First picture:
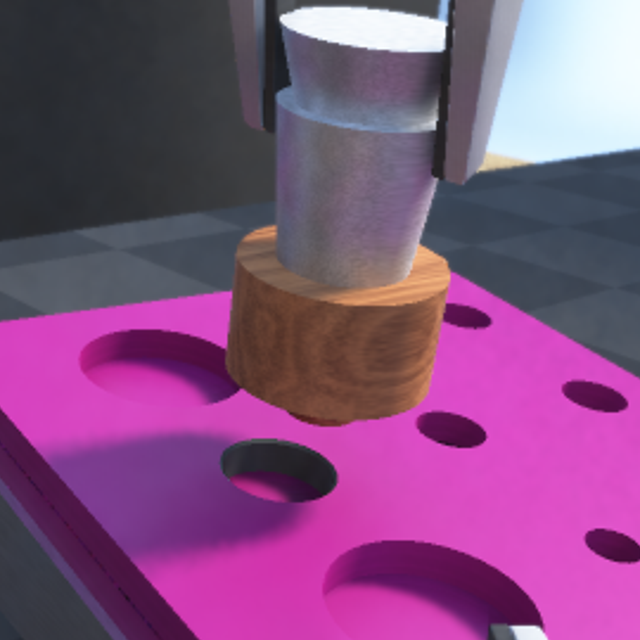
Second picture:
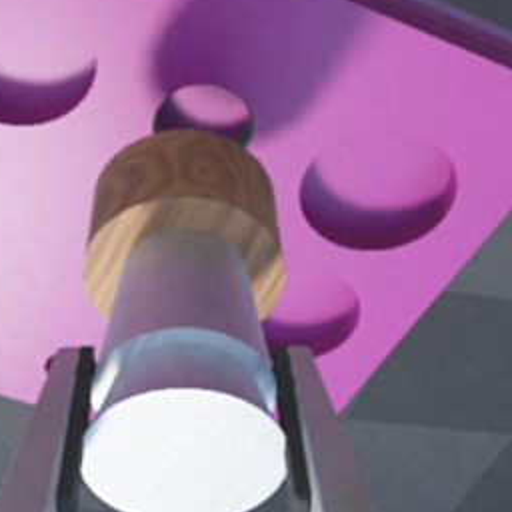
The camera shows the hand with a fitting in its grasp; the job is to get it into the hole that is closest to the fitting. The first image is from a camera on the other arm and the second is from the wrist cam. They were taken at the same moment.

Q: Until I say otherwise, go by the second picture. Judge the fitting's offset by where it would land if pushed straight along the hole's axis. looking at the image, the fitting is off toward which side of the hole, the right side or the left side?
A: the left side

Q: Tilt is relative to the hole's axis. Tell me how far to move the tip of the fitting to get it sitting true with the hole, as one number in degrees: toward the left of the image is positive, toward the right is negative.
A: -1.6°

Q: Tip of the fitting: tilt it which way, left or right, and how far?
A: 1.6° to the right

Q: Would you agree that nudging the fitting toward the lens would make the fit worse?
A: No

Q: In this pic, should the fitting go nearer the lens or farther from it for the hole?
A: Nearer

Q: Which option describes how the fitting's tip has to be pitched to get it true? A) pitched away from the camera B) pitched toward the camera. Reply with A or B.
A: B
